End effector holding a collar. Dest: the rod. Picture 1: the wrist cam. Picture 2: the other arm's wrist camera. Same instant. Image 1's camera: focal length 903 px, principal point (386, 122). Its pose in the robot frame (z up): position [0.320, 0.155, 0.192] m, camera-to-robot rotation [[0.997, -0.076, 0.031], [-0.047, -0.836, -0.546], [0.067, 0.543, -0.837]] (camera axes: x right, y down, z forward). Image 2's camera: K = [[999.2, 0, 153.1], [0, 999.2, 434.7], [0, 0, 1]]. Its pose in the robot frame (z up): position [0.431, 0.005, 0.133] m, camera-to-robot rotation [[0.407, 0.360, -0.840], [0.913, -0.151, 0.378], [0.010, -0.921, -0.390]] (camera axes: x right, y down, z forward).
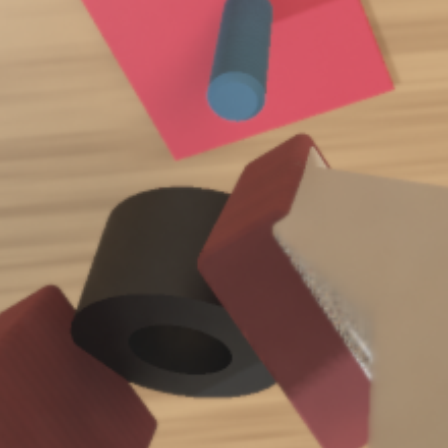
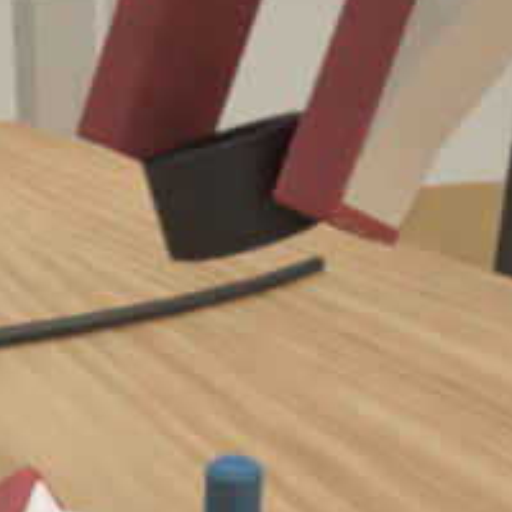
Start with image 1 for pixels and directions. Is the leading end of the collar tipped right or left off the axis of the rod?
Right
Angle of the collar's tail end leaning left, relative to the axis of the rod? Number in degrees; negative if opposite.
+5
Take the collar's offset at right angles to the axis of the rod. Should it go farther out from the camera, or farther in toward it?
Farther out from the camera, 1 mm.
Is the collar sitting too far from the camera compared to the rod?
No
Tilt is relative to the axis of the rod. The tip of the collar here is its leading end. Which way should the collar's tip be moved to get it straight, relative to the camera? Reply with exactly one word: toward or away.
away
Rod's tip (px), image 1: (235, 101)
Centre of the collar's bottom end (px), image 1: (206, 245)
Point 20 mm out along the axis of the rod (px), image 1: (225, 173)
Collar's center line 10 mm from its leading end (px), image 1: (189, 315)
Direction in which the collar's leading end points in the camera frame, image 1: [0.08, -0.75, 0.66]
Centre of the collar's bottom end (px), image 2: (250, 234)
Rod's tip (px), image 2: (234, 463)
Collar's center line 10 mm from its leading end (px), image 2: (232, 169)
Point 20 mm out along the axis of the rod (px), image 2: (239, 346)
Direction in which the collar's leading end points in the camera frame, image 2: [0.29, 0.89, 0.34]
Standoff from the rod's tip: 37 mm
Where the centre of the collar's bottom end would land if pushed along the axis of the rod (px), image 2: (239, 459)
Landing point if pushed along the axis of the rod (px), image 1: (229, 94)
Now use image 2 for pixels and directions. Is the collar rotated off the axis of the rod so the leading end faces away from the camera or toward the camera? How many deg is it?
0 degrees
